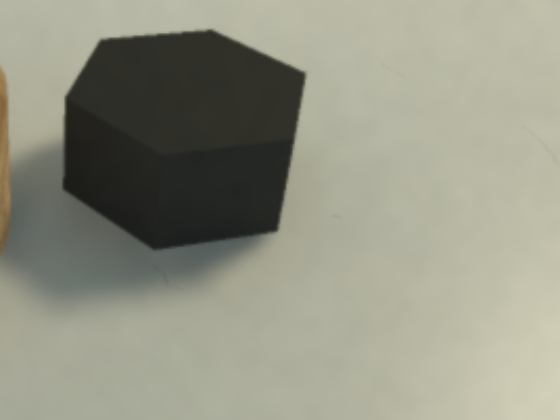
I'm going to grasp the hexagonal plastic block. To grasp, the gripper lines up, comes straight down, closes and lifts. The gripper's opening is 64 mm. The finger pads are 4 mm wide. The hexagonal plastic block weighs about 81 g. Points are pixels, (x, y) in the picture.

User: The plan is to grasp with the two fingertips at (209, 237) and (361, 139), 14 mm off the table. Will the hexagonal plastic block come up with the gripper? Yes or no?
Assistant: No
